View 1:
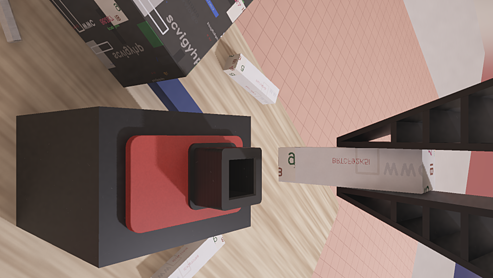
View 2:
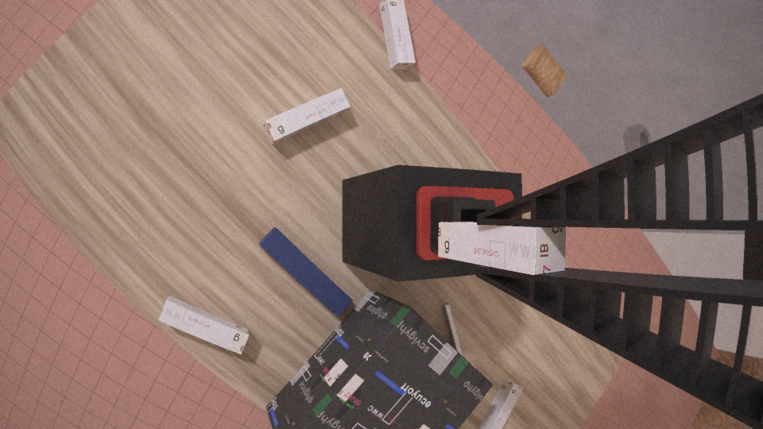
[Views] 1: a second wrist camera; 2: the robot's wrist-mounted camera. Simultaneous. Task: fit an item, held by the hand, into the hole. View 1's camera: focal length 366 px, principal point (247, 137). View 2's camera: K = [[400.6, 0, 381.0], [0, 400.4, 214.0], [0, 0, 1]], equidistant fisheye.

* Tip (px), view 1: (288, 163)
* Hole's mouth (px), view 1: (243, 177)
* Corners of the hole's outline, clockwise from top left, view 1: (230, 160), (255, 158), (255, 193), (230, 198)
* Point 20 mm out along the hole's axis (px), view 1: (280, 181)
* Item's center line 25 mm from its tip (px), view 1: (337, 165)
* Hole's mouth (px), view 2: (475, 225)
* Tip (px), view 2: (452, 238)
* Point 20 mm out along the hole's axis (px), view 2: (501, 226)
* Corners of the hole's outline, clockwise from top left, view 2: (462, 209), (488, 209), (488, 241), (462, 242)
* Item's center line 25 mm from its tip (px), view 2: (486, 242)
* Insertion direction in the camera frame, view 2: [-0.39, 0.00, 0.92]
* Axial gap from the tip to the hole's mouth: 10 mm
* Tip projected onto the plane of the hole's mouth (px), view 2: (441, 237)
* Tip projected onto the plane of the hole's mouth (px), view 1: (271, 162)
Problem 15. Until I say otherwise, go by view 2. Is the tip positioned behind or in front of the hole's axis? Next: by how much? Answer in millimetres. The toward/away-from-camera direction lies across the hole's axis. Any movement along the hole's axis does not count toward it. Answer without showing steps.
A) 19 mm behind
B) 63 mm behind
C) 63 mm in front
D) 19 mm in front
D
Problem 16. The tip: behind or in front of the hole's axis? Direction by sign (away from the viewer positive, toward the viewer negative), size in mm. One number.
-19
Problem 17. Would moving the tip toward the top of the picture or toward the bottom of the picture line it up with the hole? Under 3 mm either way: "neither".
Up
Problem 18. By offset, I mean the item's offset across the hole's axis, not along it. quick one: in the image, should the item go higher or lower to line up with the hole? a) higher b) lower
a
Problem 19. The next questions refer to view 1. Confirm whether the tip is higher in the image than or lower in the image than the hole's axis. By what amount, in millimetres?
8 mm higher
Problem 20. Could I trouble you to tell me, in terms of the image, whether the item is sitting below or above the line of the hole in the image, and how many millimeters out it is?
Above, 8 mm
